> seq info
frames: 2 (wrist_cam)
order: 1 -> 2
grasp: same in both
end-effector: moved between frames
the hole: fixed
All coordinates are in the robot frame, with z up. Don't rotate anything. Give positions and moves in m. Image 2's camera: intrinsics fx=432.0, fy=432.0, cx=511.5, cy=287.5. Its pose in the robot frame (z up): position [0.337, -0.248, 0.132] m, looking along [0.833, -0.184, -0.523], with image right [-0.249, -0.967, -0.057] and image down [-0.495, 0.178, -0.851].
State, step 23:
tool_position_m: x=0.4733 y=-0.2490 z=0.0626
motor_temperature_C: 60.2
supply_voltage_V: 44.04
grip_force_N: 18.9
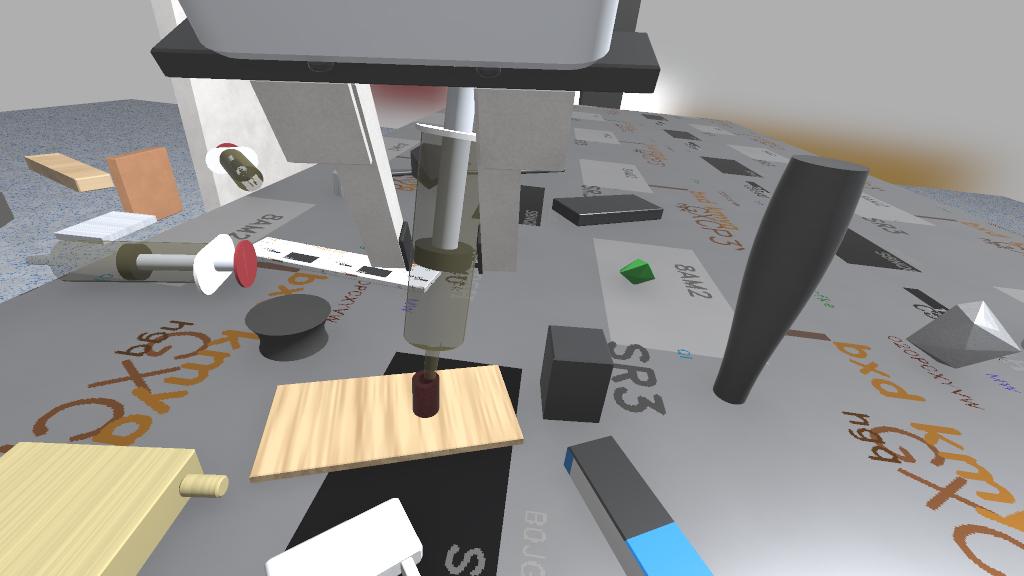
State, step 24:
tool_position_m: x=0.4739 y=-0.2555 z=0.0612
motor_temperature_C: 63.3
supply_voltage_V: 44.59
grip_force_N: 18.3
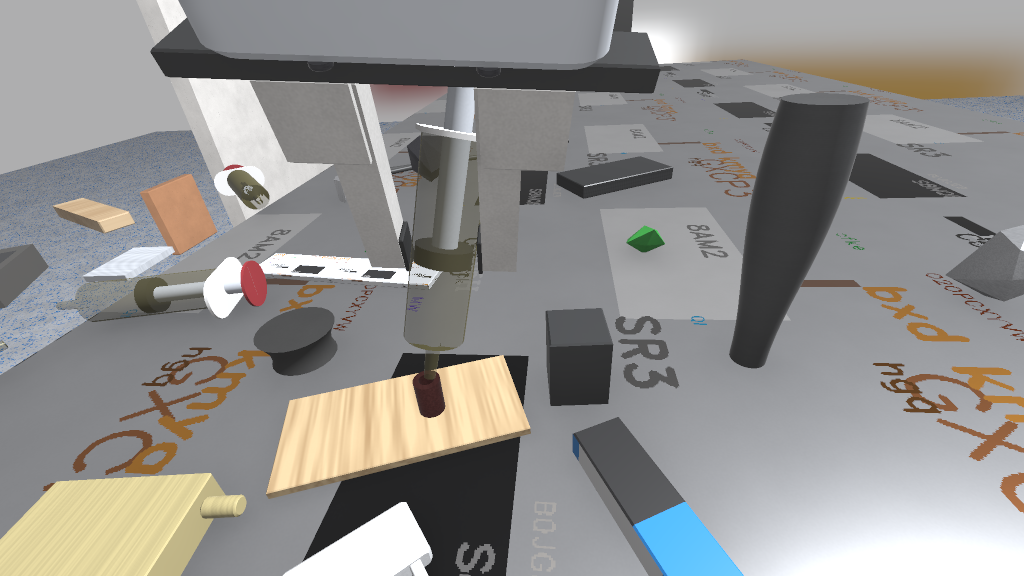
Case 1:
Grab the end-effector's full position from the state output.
x=0.4739 y=-0.2555 z=0.0612

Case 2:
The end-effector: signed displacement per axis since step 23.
x=0.0006 y=-0.0065 z=-0.0014
